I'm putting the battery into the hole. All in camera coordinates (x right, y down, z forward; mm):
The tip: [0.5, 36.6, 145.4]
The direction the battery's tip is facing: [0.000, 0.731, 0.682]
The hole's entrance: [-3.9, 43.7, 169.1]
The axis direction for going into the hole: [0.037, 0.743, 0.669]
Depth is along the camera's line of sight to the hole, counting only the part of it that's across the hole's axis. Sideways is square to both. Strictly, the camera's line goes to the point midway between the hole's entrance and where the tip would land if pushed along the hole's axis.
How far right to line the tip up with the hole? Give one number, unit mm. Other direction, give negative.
-4.2
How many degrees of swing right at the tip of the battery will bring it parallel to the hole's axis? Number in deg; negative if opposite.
2
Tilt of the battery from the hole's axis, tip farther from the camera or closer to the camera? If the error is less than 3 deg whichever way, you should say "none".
none
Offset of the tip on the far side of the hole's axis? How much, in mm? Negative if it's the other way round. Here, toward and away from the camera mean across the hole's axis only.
-13.2
